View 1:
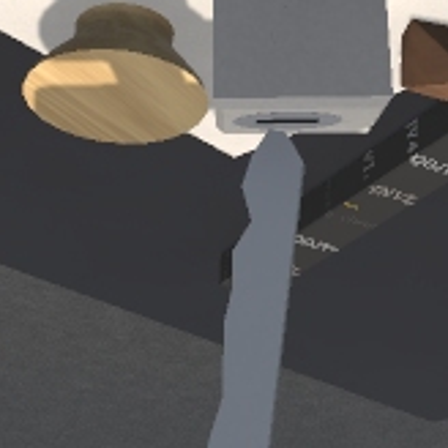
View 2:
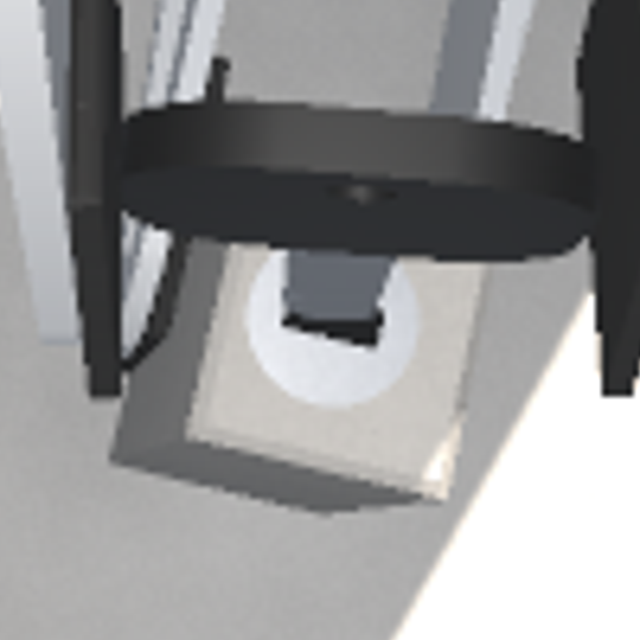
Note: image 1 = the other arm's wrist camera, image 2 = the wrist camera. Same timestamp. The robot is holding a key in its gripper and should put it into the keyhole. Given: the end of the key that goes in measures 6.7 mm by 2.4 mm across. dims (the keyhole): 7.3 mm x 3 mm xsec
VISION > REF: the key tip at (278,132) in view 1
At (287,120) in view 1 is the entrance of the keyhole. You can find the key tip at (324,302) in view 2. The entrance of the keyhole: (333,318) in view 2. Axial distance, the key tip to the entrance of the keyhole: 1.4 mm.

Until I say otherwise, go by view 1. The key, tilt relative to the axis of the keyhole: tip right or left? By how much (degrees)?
Right, 9°

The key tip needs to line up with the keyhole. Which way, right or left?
Right

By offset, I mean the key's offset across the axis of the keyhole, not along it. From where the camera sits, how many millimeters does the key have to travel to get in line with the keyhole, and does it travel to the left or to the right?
1.1 mm, to the right

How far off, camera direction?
0.8 mm too close to the camera.

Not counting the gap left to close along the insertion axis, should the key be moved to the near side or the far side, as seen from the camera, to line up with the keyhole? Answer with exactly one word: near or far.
far

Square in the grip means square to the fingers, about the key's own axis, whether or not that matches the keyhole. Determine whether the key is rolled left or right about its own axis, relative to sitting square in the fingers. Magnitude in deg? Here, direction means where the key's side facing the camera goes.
Right, 5°

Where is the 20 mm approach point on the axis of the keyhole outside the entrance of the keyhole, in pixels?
(293,310)

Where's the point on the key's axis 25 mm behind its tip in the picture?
(246,374)

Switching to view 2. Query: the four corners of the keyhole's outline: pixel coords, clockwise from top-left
(289,285), (385,310), (377,350), (280,326)

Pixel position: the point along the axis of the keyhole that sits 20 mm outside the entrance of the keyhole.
(394,289)

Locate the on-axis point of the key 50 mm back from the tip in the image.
(358,176)

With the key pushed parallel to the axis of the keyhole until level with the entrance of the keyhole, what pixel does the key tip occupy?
(320,304)

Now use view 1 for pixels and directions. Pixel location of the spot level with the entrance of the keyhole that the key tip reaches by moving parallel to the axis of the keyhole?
(278,120)

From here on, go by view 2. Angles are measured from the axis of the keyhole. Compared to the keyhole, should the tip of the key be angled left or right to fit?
Left.

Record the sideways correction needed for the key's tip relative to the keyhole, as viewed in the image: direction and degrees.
Left, 9°
